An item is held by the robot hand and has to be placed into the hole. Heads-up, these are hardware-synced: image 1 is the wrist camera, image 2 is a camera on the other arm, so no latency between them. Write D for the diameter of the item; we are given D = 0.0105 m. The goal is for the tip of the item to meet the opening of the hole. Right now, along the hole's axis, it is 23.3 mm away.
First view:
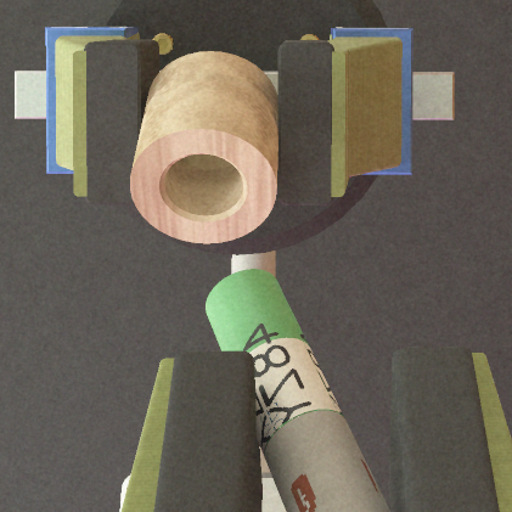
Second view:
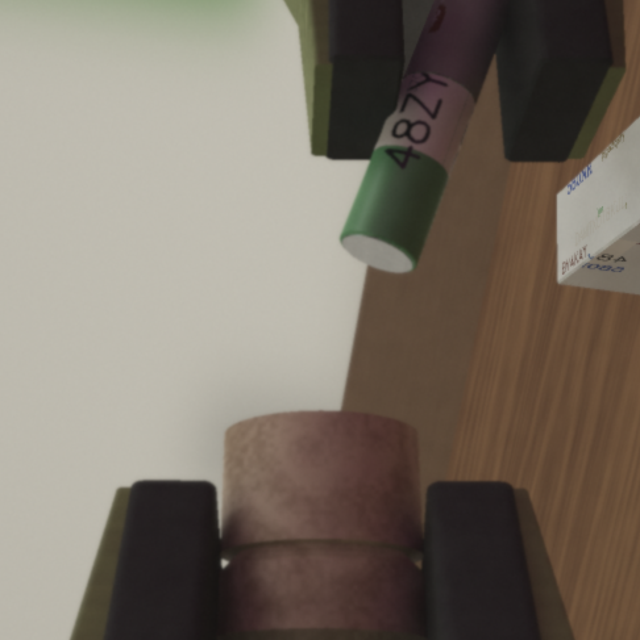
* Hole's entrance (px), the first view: (203, 188)
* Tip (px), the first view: (241, 296)
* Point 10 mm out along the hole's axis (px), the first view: (198, 231)
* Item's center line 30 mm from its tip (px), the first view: (322, 477)
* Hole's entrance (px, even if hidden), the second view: (321, 437)
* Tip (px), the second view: (376, 254)
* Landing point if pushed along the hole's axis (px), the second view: (381, 437)
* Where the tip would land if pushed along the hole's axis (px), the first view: (249, 187)

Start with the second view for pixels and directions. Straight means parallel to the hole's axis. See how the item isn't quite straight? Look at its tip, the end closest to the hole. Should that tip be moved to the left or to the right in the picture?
Right

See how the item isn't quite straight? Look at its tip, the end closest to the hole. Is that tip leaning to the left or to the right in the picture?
Left

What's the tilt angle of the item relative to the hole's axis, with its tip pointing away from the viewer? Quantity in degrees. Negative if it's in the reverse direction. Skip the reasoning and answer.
1

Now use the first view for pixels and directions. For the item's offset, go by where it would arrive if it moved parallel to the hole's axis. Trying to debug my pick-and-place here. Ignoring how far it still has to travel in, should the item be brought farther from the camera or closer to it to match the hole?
Farther

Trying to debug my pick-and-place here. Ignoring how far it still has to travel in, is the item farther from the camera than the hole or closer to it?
Closer
